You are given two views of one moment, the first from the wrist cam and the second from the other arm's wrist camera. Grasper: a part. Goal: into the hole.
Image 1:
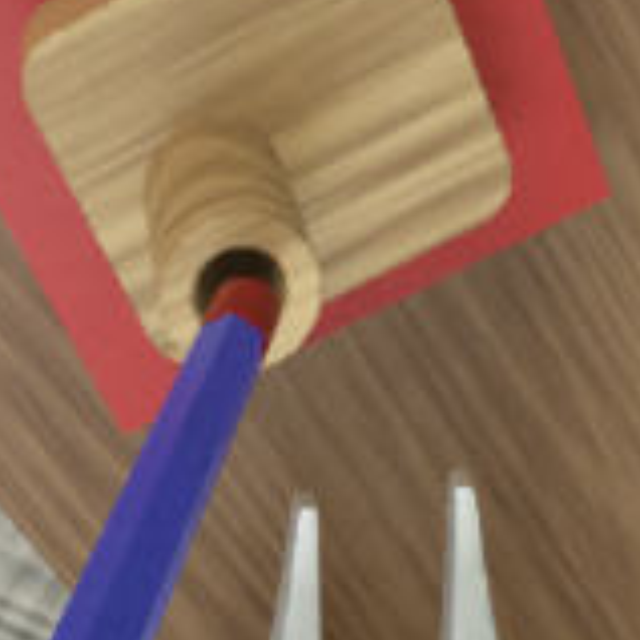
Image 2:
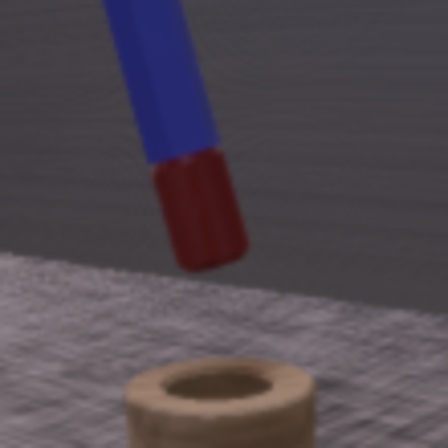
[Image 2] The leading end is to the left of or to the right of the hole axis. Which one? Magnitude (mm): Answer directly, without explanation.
right, 0.2 mm
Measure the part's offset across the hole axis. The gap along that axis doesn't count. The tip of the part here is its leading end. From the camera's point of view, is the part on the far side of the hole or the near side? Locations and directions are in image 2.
The far side
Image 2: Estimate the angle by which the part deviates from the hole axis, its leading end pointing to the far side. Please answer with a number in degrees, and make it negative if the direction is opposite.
-3
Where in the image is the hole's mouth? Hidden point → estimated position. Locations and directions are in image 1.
(241, 295)
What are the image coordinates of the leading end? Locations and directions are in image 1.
(247, 308)
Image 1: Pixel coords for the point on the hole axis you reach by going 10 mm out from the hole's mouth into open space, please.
(248, 324)
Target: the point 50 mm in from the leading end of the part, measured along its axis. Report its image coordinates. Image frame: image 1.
(167, 491)
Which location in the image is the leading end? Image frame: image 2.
(216, 264)
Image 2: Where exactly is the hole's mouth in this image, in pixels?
(219, 382)
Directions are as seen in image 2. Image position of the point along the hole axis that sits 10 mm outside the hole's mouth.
(215, 292)
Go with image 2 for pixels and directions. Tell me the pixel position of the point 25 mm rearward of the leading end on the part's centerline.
(153, 43)
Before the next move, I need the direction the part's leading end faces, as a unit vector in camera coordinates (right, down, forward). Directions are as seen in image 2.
[0.26, 0.95, 0.17]
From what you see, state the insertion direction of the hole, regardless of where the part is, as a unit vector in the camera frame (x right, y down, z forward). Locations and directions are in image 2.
[0.02, 0.98, 0.20]
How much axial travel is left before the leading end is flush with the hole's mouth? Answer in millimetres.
12.5 mm
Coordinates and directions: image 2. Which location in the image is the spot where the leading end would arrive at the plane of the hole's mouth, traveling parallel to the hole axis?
(220, 374)
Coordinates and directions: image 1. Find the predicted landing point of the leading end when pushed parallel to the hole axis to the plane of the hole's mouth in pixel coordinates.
(238, 271)
